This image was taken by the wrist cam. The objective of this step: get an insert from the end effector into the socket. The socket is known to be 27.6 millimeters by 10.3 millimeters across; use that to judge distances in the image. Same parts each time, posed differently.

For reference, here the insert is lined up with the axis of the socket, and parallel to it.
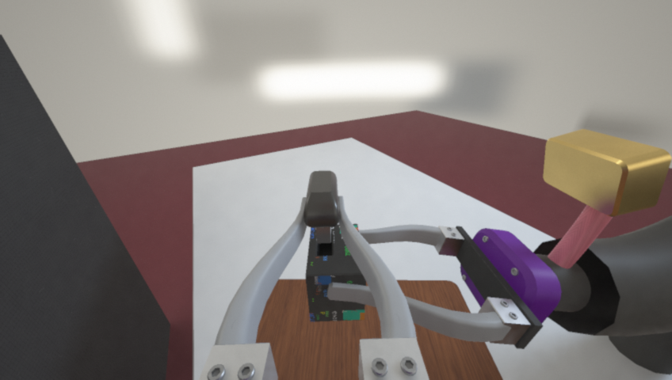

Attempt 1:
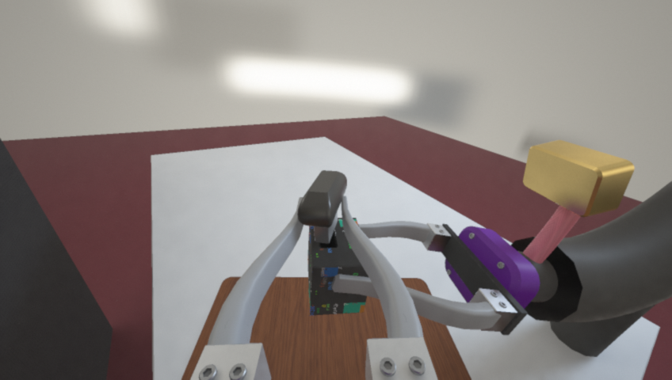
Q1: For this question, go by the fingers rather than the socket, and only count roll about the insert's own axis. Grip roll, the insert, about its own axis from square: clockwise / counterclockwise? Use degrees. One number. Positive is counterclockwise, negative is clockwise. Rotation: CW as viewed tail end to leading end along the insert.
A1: -14
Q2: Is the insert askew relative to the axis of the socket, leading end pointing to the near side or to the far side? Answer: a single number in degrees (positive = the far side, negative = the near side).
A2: 0
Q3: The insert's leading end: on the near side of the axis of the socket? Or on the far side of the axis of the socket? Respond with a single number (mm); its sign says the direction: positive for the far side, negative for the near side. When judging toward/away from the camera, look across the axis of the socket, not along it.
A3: -0.2
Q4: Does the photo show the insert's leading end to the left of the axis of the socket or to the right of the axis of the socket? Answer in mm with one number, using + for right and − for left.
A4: 0.0
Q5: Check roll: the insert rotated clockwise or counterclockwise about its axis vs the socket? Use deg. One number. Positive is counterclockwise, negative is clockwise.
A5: -20
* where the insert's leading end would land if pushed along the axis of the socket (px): (326, 234)

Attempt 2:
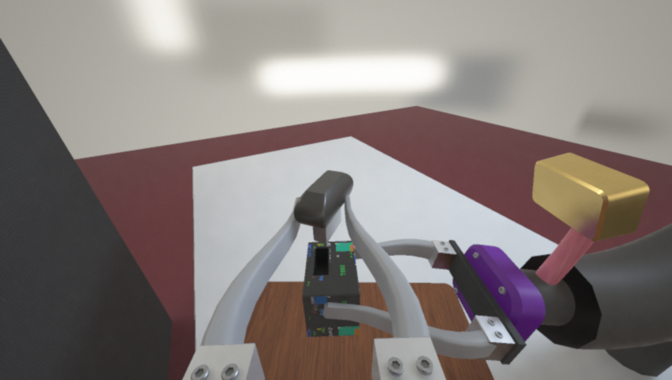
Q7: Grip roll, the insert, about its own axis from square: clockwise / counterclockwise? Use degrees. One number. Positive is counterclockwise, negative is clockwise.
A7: -24
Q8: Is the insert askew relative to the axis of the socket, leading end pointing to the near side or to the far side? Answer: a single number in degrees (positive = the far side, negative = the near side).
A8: 0
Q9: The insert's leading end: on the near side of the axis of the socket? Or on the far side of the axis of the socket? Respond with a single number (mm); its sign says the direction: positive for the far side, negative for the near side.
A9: +0.8
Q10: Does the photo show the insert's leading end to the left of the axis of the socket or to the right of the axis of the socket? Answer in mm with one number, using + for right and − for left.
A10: +6.1
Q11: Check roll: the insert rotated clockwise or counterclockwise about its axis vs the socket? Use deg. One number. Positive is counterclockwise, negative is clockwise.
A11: -24
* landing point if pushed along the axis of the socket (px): (329, 258)

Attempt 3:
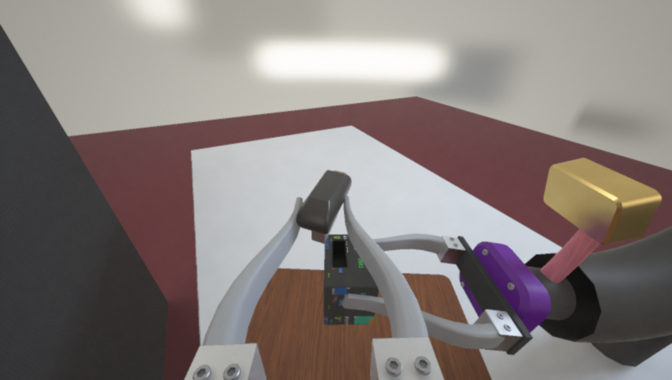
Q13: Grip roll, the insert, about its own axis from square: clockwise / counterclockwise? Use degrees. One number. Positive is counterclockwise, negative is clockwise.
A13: -20
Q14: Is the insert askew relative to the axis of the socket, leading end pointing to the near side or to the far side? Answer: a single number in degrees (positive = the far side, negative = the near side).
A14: +5
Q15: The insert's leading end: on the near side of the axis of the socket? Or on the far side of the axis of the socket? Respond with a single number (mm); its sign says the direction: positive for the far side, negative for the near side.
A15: -1.9
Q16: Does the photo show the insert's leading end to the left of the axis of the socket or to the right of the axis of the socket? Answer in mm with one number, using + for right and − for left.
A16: -11.0
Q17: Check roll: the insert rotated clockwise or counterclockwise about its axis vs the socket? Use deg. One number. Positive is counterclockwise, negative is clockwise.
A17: -19
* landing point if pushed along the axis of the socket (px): (324, 253)

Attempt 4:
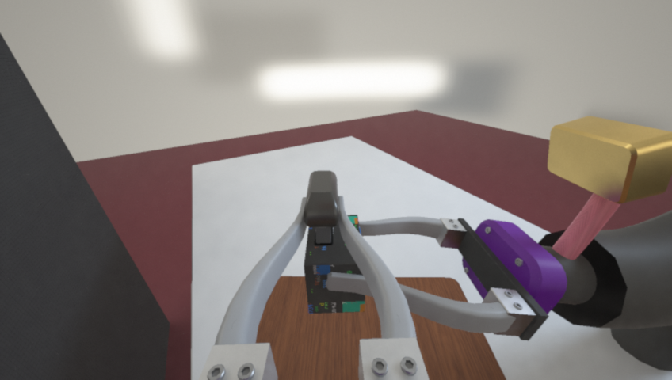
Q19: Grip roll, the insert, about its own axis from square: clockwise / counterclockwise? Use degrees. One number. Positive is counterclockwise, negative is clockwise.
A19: 0
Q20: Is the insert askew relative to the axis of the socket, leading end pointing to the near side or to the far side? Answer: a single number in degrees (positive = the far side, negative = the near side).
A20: 0
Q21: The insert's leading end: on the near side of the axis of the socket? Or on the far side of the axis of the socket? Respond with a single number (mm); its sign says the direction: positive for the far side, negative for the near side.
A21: +0.3
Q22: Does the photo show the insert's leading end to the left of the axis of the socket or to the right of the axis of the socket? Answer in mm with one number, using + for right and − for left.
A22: 0.0
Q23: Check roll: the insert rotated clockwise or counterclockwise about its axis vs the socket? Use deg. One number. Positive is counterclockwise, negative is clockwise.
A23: 0
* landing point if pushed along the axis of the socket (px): (324, 231)

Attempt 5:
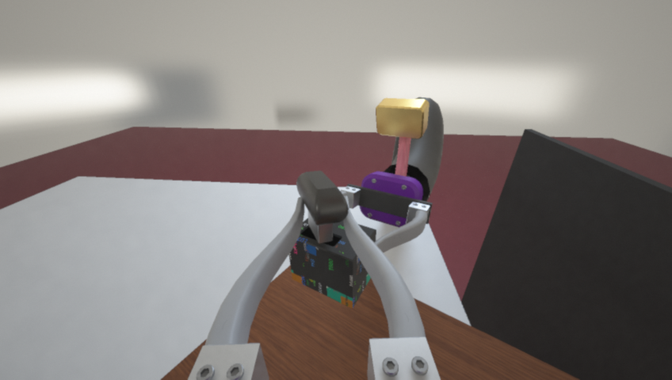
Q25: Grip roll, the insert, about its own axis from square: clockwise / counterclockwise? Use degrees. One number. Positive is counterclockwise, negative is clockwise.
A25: +19
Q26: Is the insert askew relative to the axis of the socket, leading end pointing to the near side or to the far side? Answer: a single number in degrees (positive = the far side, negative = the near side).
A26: -4
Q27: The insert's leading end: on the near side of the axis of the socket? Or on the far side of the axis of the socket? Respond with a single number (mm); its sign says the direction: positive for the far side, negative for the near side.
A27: +0.2
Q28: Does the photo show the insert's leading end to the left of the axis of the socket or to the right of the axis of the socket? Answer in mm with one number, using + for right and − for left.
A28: -0.2
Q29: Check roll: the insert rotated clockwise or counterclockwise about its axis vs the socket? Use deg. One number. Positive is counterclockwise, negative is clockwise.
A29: -39
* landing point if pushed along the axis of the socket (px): (319, 234)

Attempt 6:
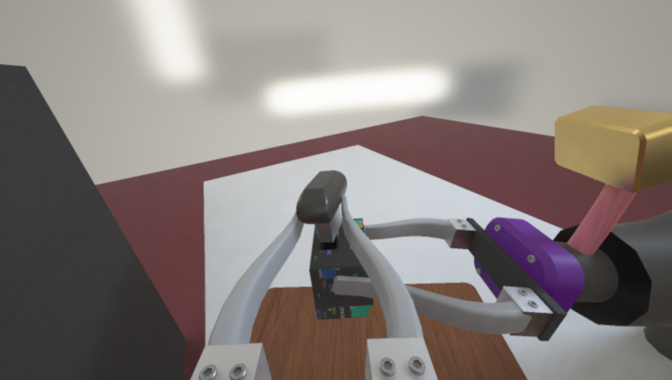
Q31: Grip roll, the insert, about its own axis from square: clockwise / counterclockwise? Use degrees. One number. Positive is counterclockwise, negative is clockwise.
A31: -15
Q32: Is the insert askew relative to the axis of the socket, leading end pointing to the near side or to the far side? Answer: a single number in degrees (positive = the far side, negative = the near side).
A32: -3
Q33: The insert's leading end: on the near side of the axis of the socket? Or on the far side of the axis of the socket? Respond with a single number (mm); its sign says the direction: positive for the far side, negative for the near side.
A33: -0.2
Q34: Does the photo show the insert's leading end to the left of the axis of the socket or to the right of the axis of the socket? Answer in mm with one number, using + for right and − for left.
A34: +2.0
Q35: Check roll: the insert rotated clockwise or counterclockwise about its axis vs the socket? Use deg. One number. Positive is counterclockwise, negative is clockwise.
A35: -14
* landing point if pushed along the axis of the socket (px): (332, 236)

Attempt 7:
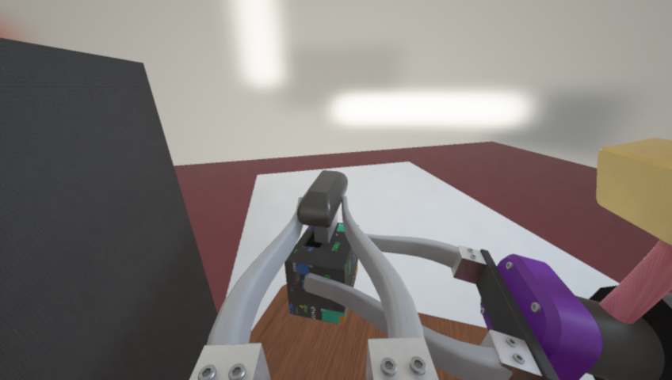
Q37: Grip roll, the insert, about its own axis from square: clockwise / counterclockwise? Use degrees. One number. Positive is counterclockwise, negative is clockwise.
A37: -15
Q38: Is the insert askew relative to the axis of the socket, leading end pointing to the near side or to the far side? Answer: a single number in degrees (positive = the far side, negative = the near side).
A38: +6
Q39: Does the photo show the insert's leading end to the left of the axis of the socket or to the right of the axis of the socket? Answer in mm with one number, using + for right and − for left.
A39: +6.2
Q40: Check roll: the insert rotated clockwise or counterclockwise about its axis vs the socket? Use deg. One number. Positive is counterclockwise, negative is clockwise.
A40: 0
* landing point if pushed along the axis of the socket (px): (327, 234)
